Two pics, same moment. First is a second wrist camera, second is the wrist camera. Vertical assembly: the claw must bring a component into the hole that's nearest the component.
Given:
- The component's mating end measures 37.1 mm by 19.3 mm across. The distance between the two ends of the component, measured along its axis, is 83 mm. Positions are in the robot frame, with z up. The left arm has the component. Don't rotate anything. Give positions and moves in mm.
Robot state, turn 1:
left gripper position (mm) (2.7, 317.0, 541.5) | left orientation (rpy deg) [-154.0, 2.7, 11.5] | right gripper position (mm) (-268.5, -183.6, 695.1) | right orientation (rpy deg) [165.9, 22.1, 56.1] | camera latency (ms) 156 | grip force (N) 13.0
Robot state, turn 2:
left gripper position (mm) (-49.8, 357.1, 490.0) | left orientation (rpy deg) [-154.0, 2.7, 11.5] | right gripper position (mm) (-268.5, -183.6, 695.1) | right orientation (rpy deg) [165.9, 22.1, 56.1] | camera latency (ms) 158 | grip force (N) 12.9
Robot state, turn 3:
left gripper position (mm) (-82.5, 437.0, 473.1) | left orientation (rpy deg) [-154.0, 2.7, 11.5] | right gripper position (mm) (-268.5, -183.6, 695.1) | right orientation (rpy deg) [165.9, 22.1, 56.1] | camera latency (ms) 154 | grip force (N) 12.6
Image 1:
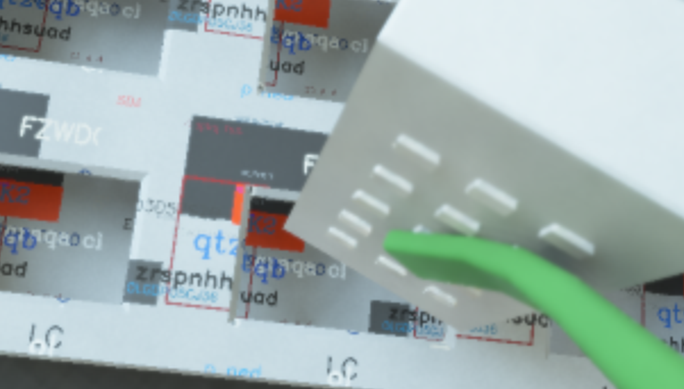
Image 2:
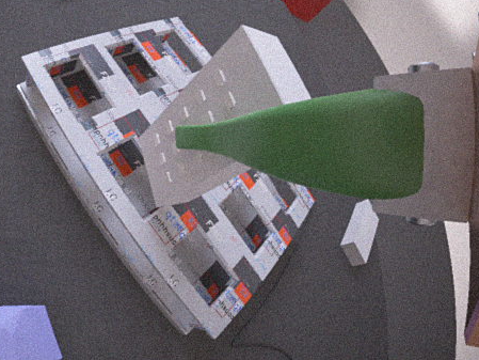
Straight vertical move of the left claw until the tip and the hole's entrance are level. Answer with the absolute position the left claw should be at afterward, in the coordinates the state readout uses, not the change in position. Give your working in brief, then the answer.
Now at (-82.5, 437.0, 473.1)
Move by (0.0, 0.0, -16.0)
x: -82.5 + 0.0 = -82.5
y: 437.0 + 0.0 = 437.0
z: 473.1 - 16.0 = 457.1
Answer: (-82.5, 437.0, 457.1)
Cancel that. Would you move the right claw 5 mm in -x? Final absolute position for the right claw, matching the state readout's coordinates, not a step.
(-273.5, -183.6, 695.1)
